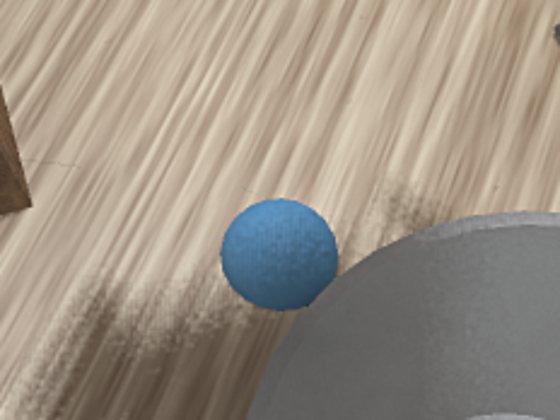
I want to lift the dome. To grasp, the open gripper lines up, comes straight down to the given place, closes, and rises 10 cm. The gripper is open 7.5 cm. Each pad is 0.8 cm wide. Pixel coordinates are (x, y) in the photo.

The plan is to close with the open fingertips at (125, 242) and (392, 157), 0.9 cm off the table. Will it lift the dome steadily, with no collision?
No
